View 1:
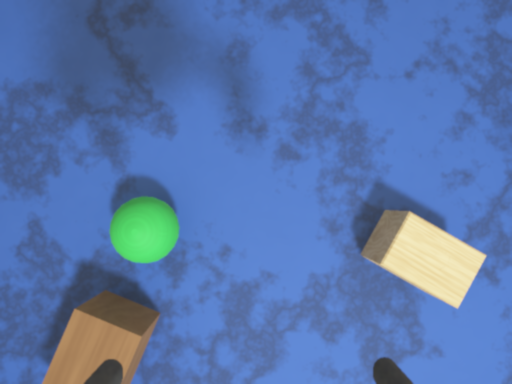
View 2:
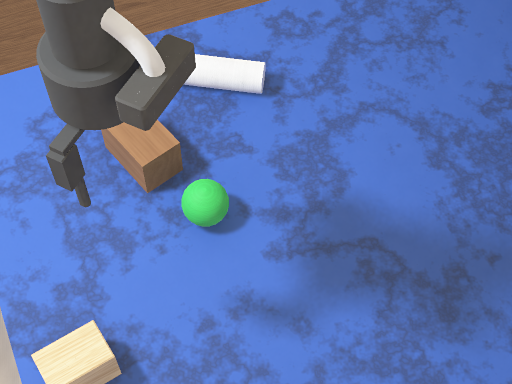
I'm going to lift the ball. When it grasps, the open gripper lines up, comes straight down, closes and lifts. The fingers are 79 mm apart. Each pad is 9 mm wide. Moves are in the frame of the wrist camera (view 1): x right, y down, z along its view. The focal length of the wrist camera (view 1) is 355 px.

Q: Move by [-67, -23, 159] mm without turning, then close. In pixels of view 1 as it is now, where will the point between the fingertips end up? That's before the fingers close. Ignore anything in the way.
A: [165, 236]

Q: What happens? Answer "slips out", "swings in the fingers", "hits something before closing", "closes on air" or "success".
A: success

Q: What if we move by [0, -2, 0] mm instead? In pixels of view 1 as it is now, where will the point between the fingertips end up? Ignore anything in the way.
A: [248, 366]

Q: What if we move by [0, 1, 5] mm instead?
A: [249, 365]
